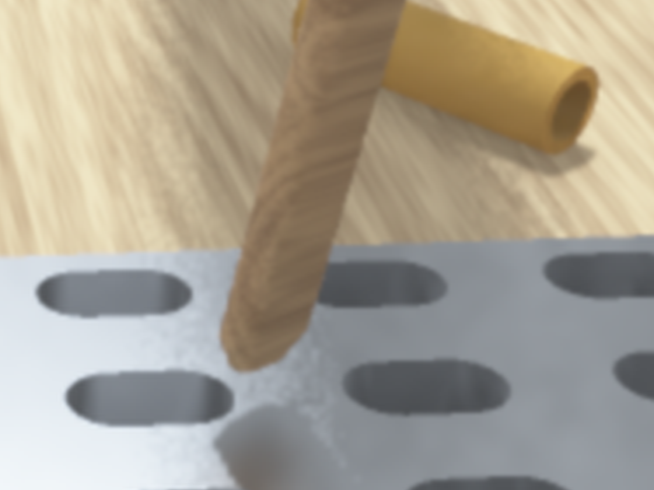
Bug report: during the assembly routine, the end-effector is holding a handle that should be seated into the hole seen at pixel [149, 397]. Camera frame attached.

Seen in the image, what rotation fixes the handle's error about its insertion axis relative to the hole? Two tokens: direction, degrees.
clockwise 37
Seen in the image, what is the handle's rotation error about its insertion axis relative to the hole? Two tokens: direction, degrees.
anticlockwise 37
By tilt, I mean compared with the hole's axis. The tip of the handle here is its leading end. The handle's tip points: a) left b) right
a
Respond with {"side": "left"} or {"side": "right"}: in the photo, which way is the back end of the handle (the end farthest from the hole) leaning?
{"side": "right"}
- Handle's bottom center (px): (255, 361)
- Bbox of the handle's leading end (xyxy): [228, 349, 281, 373]
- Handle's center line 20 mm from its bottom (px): (299, 205)
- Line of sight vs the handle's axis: 62 degrees
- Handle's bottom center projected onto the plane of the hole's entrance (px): (249, 404)
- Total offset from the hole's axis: 12.0 mm
